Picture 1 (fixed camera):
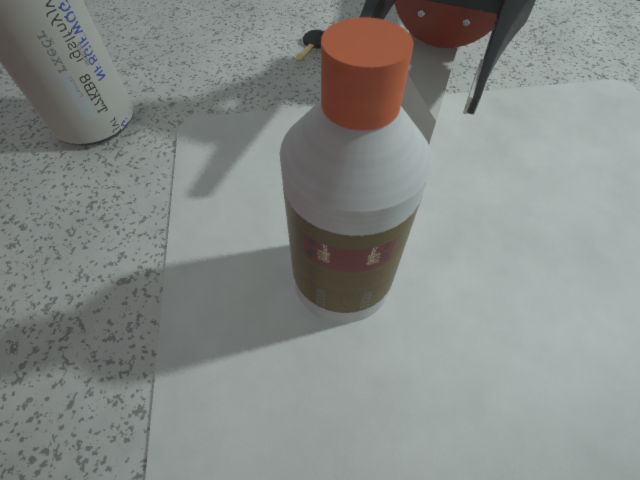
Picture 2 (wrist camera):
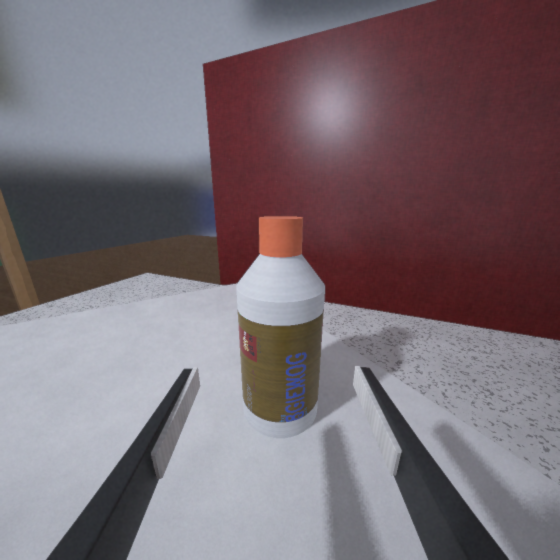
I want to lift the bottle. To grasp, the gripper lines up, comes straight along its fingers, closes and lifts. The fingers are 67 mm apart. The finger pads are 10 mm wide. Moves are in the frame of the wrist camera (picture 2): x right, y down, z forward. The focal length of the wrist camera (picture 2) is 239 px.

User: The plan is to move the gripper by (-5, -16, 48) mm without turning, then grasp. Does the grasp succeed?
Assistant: No.

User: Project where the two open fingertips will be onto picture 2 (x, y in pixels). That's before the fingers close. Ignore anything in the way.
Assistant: (217, 321) and (323, 320)
